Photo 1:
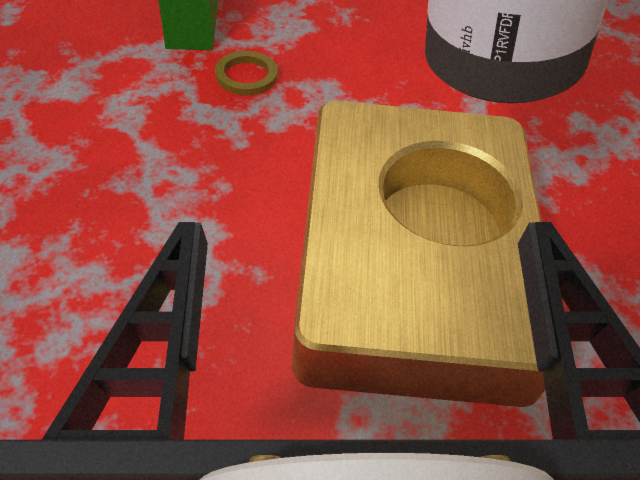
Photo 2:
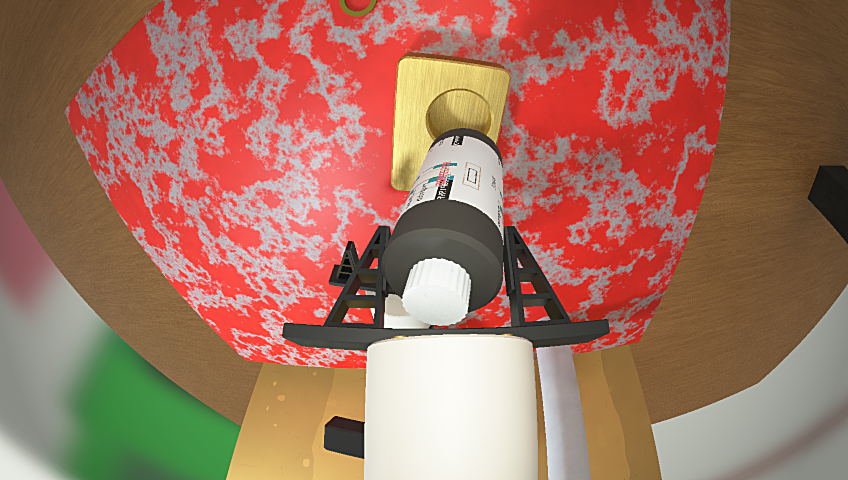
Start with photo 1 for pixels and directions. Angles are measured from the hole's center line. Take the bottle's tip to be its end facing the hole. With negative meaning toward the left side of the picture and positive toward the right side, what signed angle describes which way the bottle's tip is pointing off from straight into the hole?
+7°

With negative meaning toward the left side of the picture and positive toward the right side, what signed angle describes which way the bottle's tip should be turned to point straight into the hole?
-7°

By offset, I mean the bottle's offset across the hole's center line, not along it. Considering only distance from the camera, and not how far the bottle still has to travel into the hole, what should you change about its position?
Move it farther from the camera

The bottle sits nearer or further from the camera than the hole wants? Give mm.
Nearer, 4 mm.

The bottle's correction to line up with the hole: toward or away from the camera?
Away

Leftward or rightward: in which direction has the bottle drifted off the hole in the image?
Rightward

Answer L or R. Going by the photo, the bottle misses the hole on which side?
R

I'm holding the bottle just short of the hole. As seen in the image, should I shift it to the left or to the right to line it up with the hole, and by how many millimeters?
To the left, 3 mm
